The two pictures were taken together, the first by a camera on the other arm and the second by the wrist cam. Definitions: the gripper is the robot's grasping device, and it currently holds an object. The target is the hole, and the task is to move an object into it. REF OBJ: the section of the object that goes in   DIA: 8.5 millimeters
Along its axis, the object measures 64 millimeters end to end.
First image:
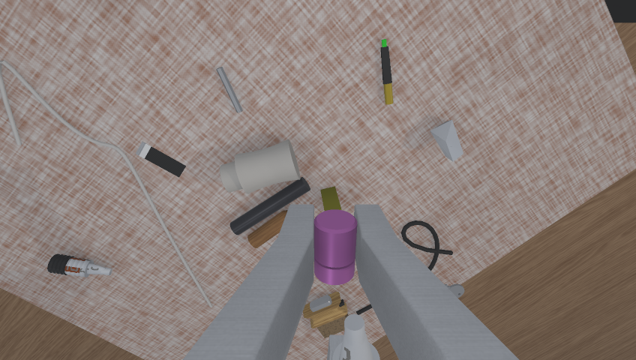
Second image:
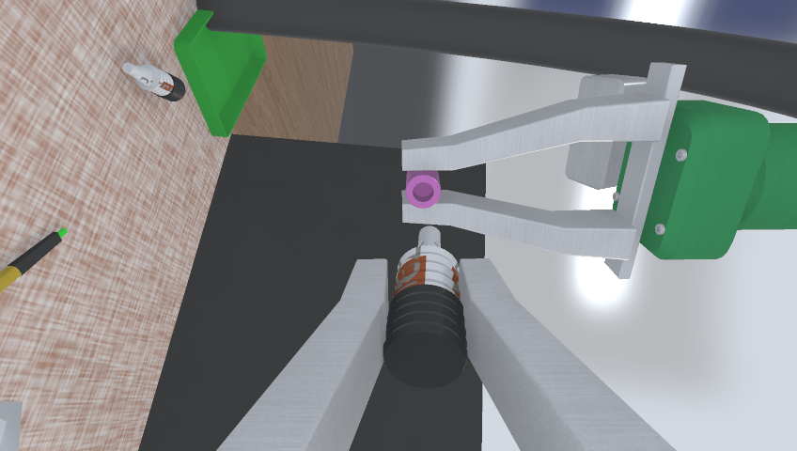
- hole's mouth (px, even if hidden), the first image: [334, 271]
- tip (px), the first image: [354, 322]
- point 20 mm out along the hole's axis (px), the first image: [333, 309]
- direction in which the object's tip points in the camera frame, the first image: [-0.08, -0.88, -0.46]
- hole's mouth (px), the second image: [423, 192]
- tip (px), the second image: [429, 234]
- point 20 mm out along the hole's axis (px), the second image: [423, 209]
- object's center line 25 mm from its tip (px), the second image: [428, 272]
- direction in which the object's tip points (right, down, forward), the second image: [0.09, -0.50, 0.86]
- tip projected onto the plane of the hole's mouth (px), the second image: [428, 210]
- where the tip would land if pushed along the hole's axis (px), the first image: [357, 275]
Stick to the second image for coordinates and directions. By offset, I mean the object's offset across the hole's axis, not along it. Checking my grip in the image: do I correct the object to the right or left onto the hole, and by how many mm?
Left, 1.8 mm
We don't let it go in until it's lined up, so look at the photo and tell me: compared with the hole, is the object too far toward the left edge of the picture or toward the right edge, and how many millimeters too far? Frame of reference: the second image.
Toward the right edge, 1.8 mm
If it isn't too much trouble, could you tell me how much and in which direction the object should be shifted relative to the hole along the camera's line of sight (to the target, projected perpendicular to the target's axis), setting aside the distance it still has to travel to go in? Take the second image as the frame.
8.9 mm toward the camera
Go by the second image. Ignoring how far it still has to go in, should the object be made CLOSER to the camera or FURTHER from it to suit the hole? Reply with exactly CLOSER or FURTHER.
CLOSER
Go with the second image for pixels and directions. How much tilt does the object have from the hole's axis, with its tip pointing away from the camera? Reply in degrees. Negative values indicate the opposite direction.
-5
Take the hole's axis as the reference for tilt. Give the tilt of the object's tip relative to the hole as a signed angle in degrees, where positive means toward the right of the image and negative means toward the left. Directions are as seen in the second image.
+3°
